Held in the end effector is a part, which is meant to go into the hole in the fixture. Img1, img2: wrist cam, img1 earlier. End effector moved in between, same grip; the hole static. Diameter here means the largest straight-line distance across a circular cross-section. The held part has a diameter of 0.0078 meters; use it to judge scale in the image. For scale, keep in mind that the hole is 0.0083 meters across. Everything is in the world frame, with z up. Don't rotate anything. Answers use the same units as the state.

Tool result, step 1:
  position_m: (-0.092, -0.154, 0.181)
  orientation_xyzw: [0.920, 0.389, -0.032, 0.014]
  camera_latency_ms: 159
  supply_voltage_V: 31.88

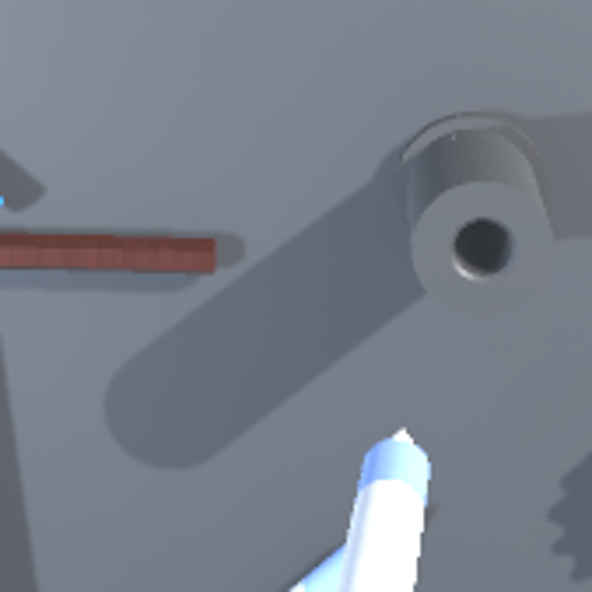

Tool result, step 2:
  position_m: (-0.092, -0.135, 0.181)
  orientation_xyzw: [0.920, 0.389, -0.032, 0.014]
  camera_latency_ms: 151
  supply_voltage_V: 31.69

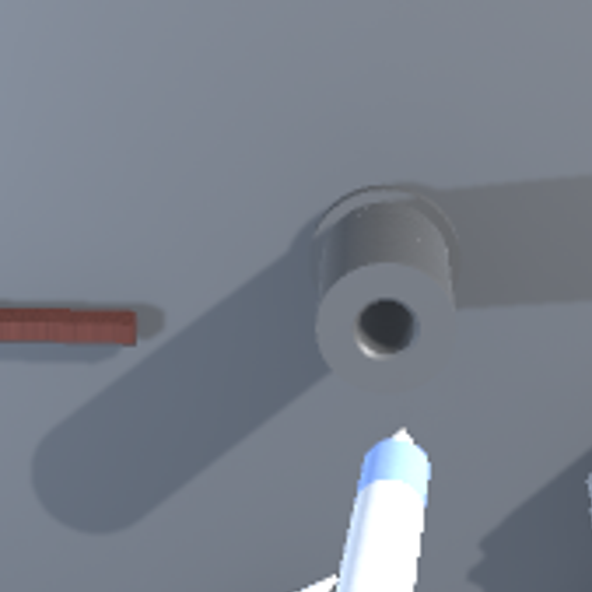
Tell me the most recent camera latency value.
151 ms
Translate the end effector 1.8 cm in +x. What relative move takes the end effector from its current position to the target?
(0.018, 0.000, 0.000)
